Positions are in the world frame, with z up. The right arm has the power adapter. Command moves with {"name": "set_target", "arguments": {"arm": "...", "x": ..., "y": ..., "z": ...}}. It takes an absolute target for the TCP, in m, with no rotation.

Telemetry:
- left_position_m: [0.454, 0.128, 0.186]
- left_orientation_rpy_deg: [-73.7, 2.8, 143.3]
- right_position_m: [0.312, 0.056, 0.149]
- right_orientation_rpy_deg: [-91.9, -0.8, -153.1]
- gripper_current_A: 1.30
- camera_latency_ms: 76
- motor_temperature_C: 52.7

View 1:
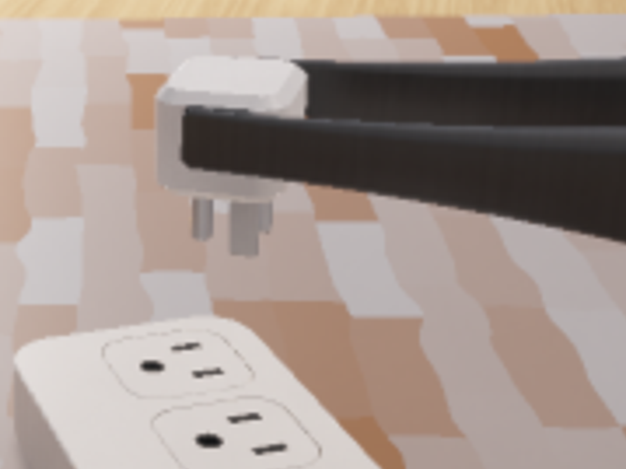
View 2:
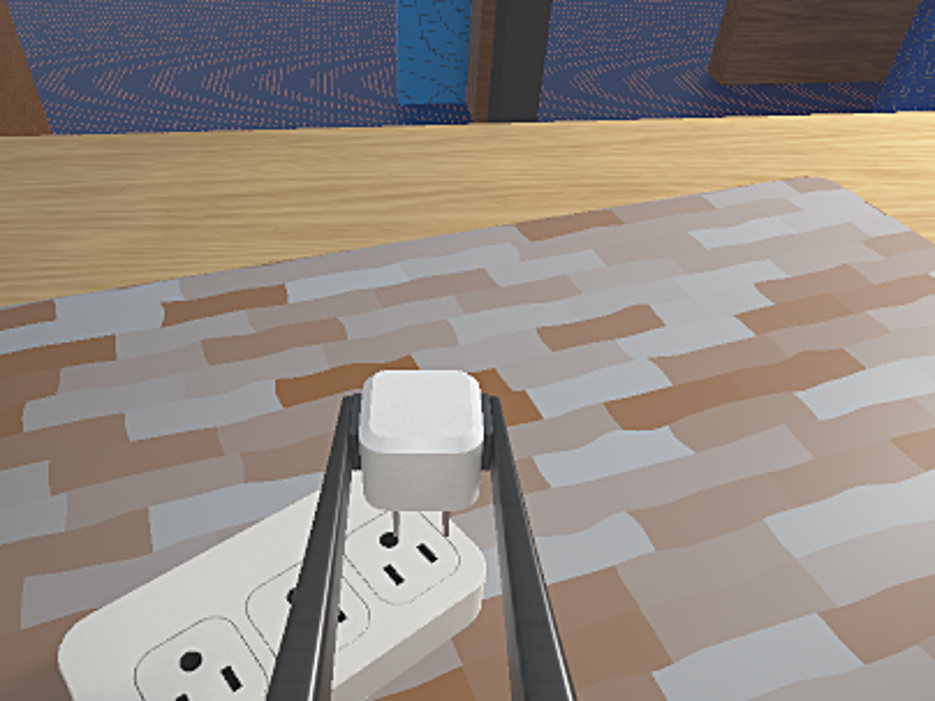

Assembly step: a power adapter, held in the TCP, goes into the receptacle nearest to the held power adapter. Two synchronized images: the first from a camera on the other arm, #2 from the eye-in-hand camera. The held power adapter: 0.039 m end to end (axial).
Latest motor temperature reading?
52.7 C

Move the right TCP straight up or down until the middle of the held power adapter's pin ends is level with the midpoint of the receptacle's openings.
{"name": "set_target", "arguments": {"arm": "right", "x": 0.312, "y": 0.056, "z": 0.118}}

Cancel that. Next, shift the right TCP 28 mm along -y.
{"name": "set_target", "arguments": {"arm": "right", "x": 0.312, "y": 0.028, "z": 0.149}}
